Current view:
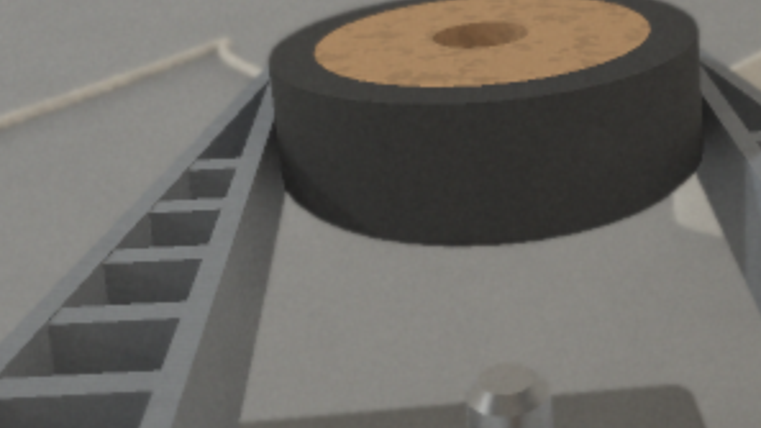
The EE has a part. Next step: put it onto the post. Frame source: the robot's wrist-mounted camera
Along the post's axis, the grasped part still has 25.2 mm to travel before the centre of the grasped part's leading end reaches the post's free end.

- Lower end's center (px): (490, 155)
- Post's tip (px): (505, 378)
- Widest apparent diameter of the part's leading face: 420 px
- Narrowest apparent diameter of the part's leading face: 158 px
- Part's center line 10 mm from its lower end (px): (483, 65)
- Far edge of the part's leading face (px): (483, 92)
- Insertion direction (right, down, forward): [0.11, 0.98, 0.18]
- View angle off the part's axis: 69°
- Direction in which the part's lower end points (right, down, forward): [0.09, 0.98, 0.19]
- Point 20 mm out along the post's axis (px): (487, 206)
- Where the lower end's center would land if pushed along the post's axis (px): (513, 372)
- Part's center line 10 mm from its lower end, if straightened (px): (480, 65)
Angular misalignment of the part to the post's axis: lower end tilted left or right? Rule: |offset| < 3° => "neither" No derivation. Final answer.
neither
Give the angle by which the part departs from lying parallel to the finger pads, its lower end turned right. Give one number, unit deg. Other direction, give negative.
2
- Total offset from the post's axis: 1.4 mm
